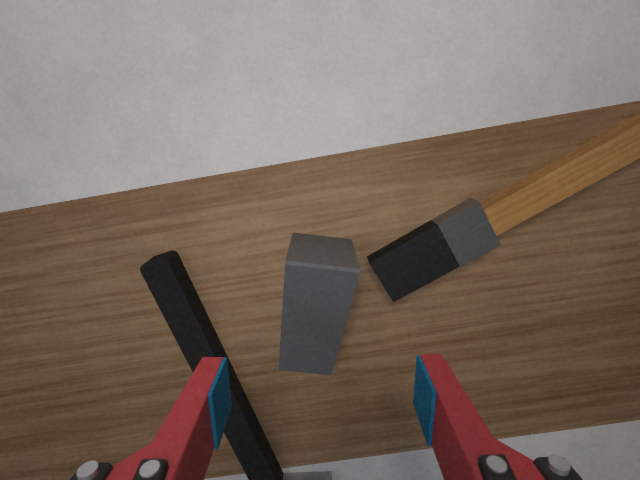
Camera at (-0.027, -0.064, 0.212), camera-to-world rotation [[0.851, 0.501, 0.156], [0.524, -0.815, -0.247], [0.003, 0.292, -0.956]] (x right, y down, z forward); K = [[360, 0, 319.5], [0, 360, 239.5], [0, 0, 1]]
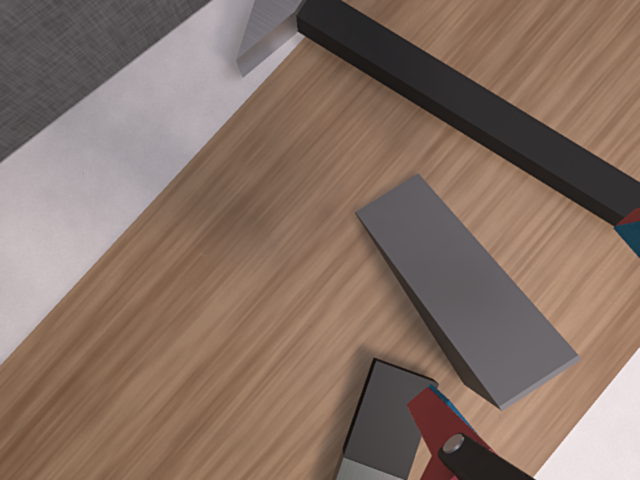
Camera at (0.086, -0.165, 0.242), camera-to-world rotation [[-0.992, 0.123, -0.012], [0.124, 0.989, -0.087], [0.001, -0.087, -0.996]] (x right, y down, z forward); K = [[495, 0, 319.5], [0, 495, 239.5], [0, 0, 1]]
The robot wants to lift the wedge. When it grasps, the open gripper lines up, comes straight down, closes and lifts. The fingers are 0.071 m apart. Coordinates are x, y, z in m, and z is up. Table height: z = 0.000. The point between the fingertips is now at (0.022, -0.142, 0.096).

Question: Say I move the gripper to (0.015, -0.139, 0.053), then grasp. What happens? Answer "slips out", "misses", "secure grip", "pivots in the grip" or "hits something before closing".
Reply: misses
